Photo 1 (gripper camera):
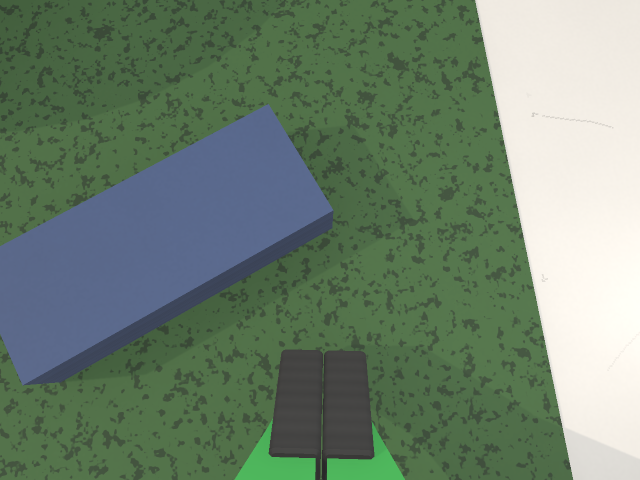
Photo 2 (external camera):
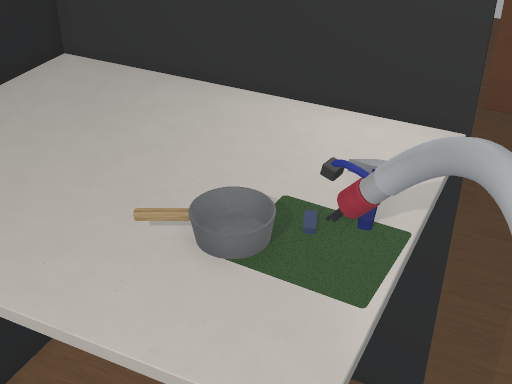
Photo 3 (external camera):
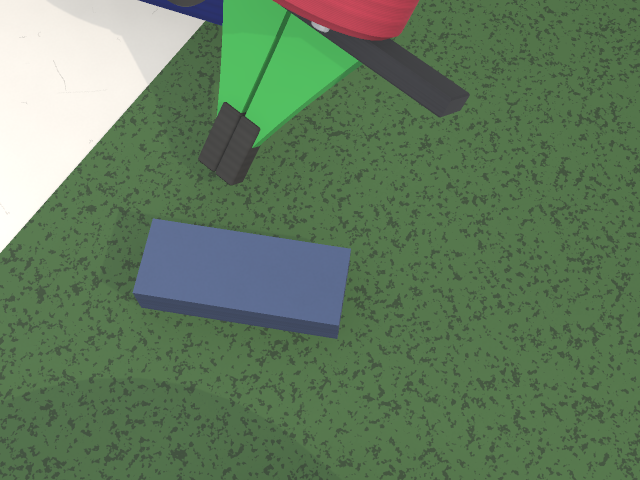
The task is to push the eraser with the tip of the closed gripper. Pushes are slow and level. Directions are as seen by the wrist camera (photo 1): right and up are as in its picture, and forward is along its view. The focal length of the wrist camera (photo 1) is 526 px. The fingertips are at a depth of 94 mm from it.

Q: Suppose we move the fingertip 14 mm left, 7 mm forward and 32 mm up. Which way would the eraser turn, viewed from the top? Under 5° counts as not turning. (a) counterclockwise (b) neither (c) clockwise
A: a

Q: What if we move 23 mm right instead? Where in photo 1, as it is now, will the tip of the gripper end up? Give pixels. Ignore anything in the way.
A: (449, 364)

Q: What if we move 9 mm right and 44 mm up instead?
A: (376, 121)
